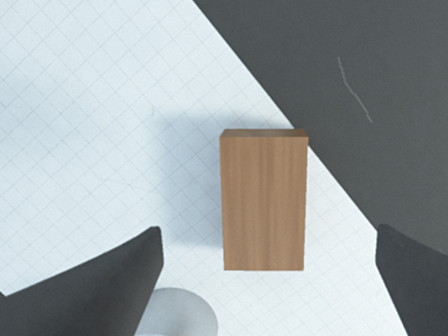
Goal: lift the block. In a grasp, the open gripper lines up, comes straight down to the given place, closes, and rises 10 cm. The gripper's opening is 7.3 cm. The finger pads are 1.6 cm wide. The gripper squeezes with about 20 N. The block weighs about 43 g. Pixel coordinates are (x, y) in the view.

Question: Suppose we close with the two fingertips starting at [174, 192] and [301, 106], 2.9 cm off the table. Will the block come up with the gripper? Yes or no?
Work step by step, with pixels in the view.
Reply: Way in: clear.
Between the pads: nothing. They close 0.5 cm short of it.
Answer: No
